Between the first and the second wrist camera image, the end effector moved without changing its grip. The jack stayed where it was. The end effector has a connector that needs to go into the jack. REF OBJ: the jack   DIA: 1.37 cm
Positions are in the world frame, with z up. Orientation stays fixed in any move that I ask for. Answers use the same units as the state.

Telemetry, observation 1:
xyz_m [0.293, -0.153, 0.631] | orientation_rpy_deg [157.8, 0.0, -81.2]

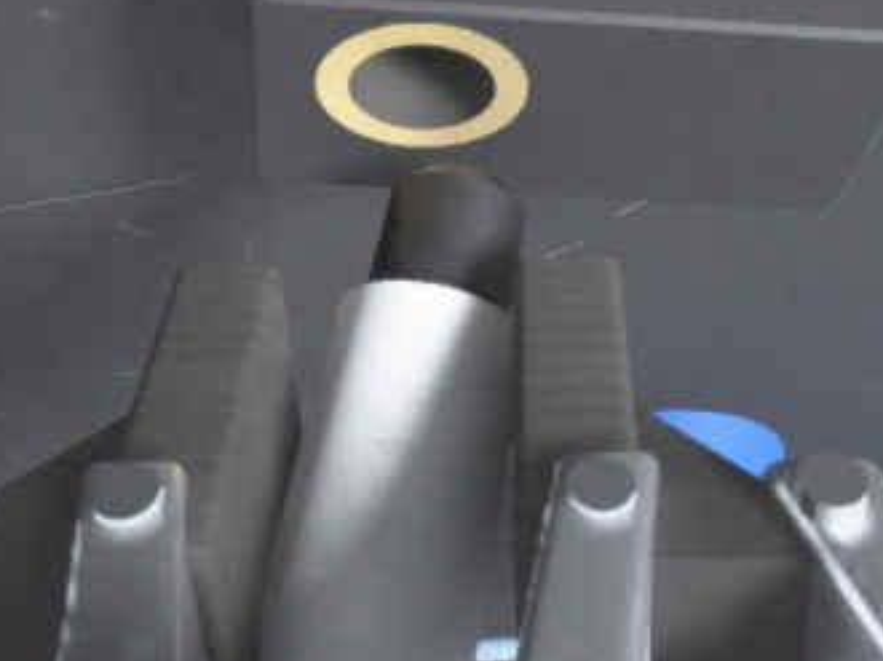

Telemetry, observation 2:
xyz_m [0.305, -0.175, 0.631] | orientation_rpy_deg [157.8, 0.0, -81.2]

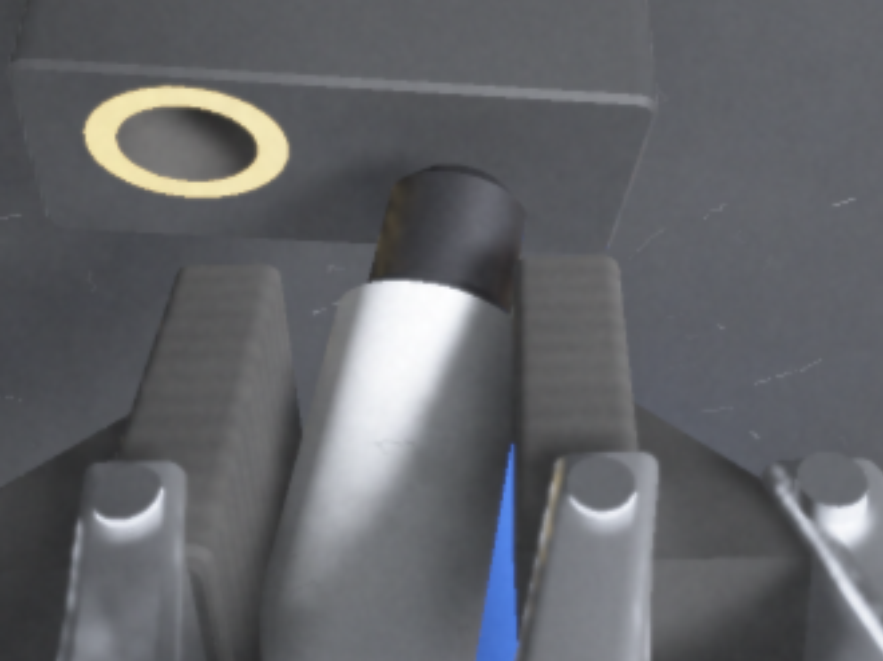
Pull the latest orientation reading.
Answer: [157.8, 0.0, -81.2]
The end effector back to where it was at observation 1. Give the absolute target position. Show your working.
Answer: Now at [0.305, -0.175, 0.631]
Move by [-0.012, 0.022, 0.000]
x: 0.305 - 0.012 = 0.293
y: -0.175 + 0.022 = -0.153
z: 0.631 + 0.000 = 0.631
Answer: [0.293, -0.153, 0.631]
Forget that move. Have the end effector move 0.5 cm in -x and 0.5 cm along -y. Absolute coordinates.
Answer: [0.300, -0.180, 0.631]
